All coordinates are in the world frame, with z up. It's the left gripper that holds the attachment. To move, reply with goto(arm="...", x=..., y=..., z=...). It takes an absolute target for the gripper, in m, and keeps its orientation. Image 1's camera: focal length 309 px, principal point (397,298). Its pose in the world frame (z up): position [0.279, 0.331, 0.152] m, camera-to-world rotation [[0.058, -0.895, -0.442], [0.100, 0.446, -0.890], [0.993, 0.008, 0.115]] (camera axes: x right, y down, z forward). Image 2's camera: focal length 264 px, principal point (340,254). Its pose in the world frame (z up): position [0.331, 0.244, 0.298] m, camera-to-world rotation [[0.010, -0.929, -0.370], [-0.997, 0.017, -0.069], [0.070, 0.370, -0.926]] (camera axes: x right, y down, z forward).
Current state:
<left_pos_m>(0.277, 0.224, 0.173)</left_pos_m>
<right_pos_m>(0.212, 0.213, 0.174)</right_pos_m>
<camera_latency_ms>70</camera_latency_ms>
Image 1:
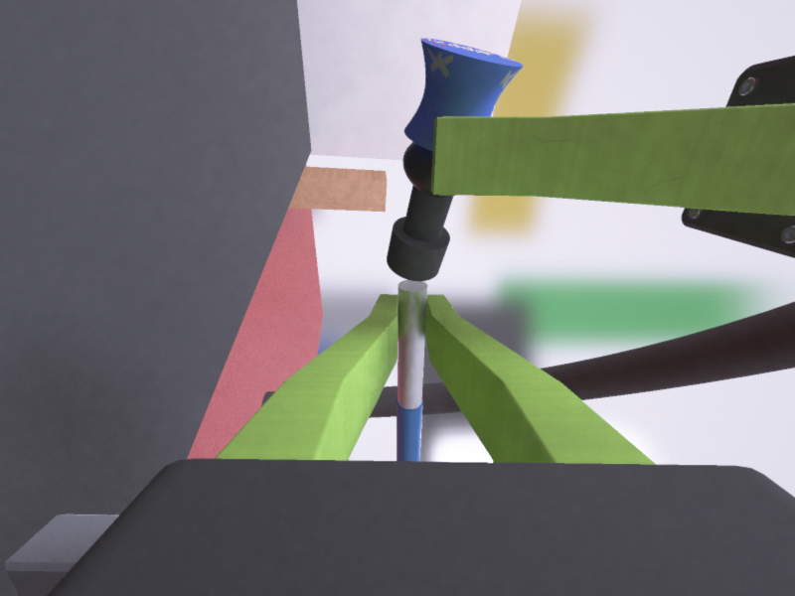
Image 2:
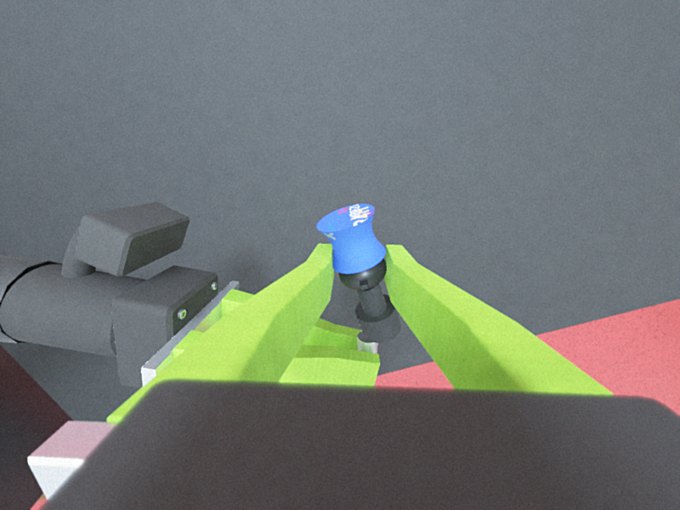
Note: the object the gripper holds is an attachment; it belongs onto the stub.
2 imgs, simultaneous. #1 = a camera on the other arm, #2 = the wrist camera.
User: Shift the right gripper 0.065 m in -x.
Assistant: goto(arm="right", x=0.147, y=0.213, z=0.174)
